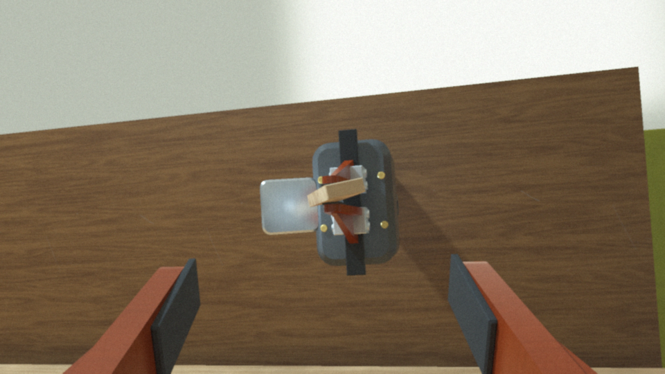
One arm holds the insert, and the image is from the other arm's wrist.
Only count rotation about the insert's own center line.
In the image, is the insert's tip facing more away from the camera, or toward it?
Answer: Toward
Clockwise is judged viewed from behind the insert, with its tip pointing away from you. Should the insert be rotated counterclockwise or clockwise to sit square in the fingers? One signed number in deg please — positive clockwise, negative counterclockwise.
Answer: -10
